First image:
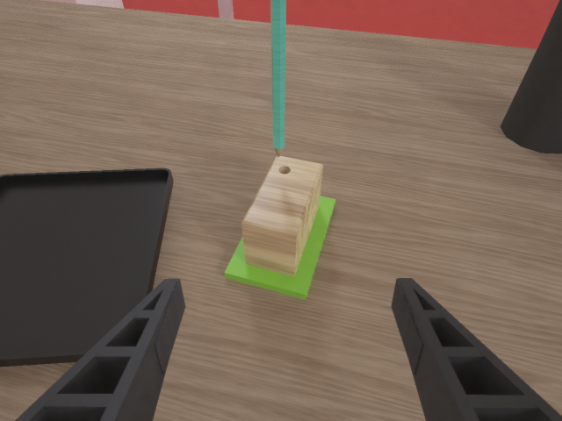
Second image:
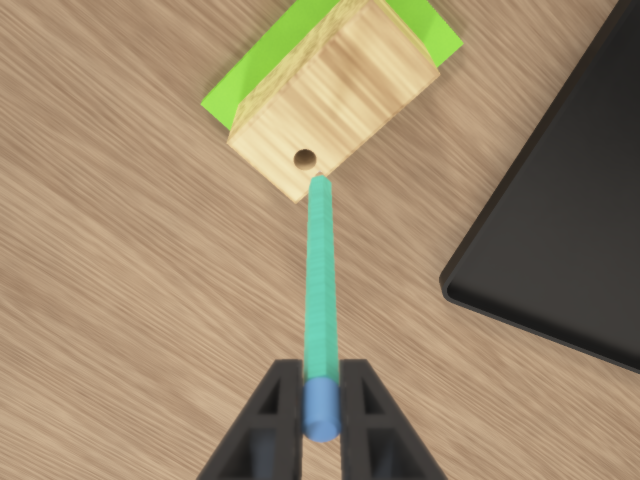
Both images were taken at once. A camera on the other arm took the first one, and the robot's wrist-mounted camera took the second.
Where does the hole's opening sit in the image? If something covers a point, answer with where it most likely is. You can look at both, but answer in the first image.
(284, 170)
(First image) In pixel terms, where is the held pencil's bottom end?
(278, 158)
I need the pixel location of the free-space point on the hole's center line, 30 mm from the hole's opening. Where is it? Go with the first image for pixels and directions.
(285, 136)
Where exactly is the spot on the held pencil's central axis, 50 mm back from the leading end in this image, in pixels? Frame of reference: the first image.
(278, 95)
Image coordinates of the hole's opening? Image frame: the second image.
(305, 159)
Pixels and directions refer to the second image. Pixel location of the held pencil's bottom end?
(319, 171)
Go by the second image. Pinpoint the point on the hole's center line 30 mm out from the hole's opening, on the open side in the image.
(303, 194)
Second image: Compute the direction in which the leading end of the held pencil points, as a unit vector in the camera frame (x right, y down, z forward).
[0.01, -0.51, 0.86]
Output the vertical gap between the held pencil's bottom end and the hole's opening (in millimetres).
14 mm
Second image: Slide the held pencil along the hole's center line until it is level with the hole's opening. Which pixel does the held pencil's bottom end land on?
(319, 156)
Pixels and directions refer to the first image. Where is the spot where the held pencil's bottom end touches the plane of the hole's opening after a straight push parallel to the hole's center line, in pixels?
(278, 173)
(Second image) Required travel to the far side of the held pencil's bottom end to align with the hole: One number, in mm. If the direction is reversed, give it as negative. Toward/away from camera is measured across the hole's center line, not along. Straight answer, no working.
1
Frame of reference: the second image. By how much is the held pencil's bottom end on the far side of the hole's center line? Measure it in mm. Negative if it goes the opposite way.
-1
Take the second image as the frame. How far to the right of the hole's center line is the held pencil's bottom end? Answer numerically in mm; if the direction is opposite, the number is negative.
6
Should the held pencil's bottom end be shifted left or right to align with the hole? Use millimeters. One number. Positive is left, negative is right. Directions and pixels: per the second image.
6
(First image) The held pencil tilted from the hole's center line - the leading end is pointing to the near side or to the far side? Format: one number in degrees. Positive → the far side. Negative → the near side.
0
